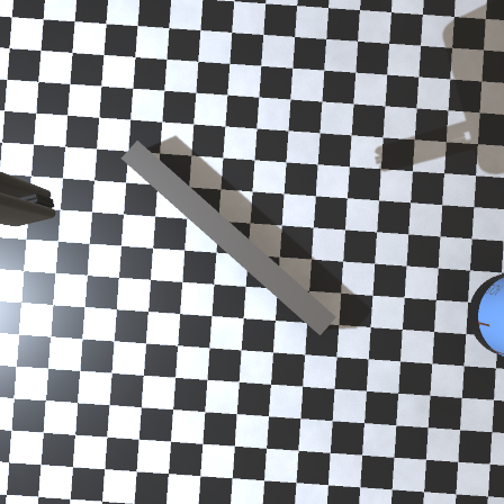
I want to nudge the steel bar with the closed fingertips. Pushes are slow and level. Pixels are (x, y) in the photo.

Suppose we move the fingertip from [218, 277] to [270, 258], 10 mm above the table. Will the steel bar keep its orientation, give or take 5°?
No
